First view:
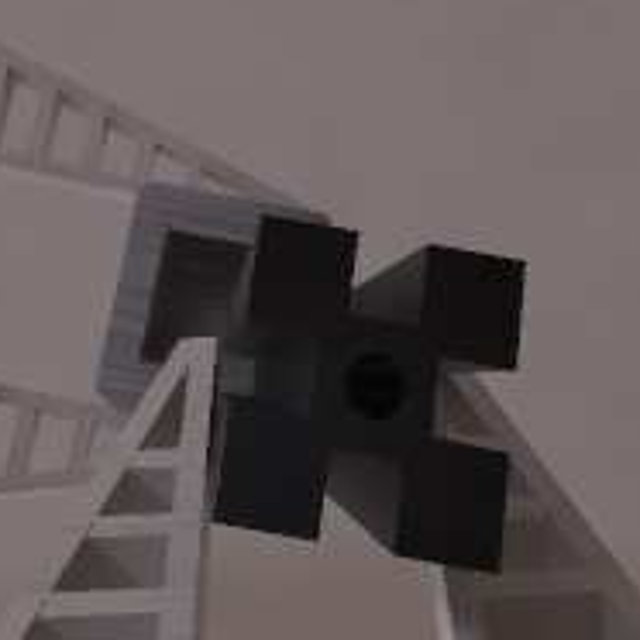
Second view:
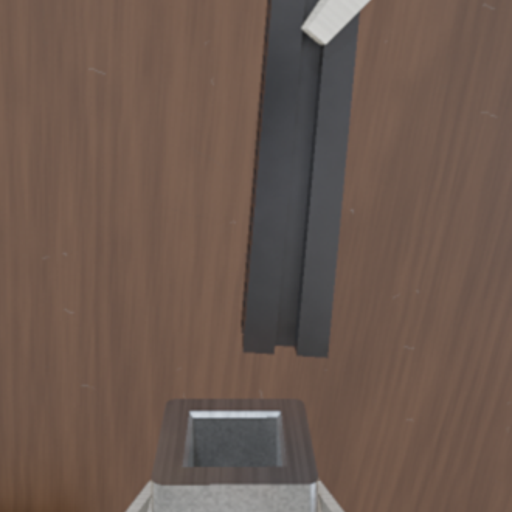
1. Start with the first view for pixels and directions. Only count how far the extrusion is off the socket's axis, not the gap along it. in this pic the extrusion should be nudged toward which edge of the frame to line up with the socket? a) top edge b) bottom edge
a

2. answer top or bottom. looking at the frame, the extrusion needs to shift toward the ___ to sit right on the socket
top

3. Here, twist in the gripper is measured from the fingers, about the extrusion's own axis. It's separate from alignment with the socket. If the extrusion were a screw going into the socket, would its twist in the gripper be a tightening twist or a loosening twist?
It would be a tightening twist of 11 degrees.

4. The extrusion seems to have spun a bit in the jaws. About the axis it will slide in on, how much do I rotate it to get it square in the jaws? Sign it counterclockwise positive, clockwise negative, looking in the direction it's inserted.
11°

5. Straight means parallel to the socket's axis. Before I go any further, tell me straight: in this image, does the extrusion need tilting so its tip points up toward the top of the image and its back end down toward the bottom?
No

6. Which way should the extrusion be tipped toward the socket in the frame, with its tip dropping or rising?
dropping

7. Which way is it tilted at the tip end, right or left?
left

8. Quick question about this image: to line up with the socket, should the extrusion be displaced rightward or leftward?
It should be displaced leftward.

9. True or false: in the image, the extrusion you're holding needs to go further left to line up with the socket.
True
